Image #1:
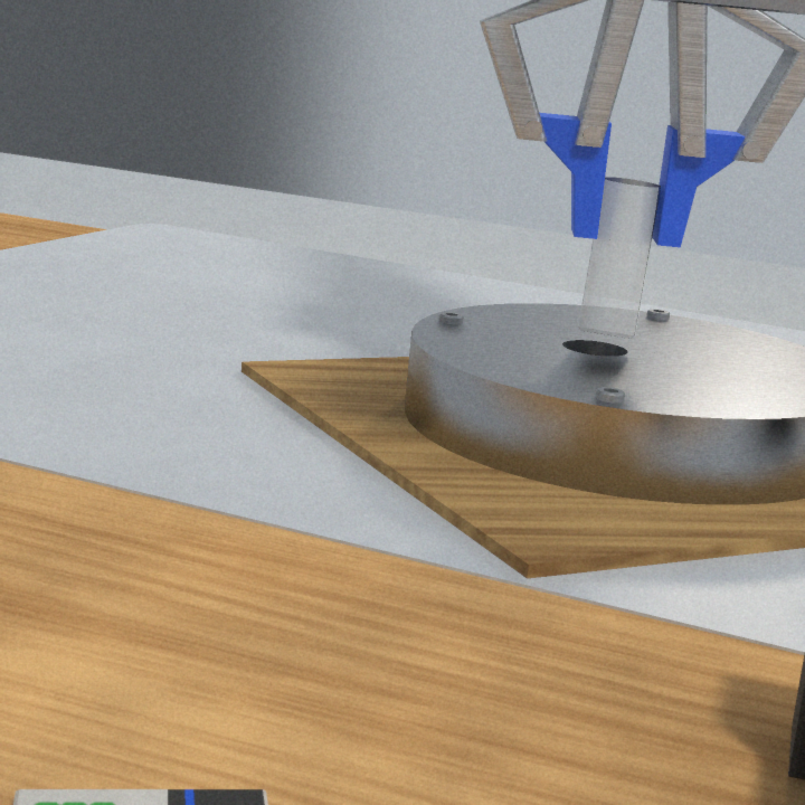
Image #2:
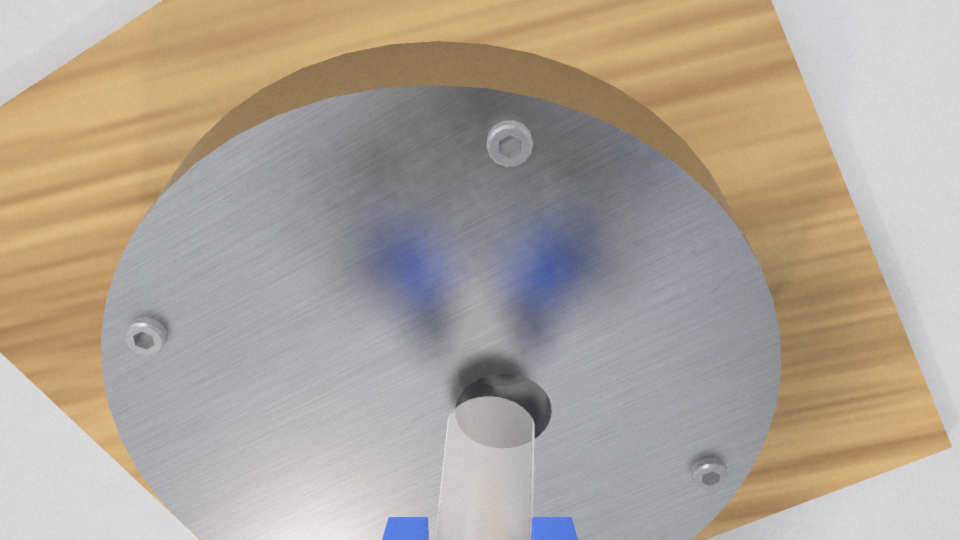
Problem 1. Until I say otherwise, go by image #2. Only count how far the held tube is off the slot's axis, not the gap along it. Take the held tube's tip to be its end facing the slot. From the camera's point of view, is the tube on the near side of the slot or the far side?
The near side.
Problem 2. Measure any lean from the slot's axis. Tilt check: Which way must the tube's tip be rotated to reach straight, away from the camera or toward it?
The tip must be rotated 11° away from the camera.
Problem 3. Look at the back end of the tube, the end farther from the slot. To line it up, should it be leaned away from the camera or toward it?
Toward it
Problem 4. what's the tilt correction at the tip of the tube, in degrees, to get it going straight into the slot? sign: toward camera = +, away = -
-11°
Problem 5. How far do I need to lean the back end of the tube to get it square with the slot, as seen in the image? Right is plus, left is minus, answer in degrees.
4°
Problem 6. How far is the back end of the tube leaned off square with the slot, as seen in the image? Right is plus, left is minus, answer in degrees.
-4°
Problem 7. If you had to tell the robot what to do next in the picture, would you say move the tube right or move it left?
I'd say move it right.
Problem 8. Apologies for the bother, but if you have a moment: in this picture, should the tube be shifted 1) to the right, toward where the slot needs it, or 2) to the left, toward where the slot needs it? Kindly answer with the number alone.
1
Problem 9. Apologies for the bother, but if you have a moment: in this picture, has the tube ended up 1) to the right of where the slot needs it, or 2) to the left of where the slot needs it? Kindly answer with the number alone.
2
